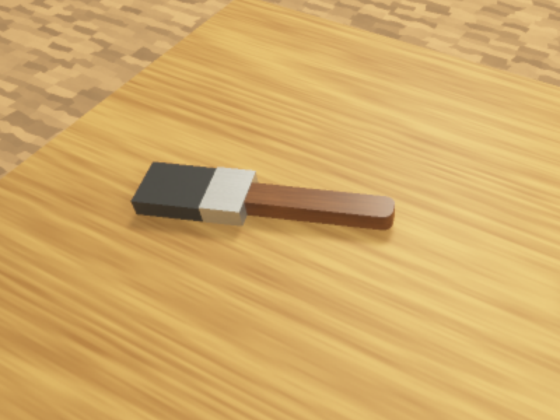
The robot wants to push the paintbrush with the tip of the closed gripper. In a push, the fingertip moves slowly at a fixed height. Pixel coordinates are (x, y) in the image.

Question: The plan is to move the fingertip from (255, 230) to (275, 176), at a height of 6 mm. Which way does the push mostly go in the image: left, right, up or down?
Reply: up

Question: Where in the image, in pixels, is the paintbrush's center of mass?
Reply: (247, 198)

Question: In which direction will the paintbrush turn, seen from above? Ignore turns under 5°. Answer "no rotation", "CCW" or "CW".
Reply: CCW
